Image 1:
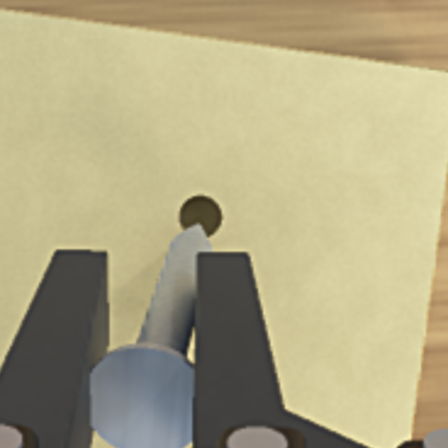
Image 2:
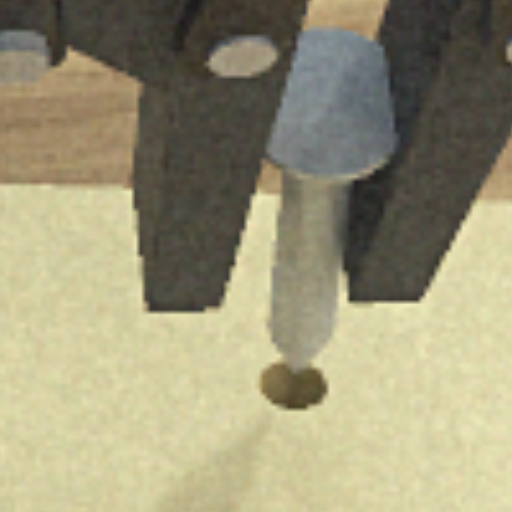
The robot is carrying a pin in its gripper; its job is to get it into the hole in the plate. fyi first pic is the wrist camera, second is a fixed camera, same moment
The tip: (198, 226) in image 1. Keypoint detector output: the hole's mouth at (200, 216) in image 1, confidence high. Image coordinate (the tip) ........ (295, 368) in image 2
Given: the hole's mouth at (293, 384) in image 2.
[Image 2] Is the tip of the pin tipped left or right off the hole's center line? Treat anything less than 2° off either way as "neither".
neither
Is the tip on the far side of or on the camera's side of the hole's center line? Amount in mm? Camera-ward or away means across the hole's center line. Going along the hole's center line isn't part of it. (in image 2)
Camera's side, 1 mm
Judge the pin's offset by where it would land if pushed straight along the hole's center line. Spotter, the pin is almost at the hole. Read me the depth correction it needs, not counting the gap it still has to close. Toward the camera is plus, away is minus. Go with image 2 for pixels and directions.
-1 mm
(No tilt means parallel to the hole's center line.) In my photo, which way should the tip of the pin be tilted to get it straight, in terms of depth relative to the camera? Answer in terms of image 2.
Toward the camera
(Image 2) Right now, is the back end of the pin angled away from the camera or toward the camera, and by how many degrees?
Toward the camera, 20.4 degrees
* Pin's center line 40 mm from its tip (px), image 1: (154, 373)
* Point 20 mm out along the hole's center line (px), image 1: (200, 223)
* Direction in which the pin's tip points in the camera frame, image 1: [0.07, -0.38, 0.92]
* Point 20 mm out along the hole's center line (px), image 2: (318, 212)
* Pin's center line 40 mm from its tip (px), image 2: (322, 140)
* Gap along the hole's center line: 3 mm
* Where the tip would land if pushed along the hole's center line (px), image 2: (291, 394)
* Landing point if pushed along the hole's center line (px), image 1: (198, 225)
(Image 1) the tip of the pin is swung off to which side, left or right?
right
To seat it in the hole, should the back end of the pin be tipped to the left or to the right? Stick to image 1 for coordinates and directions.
right
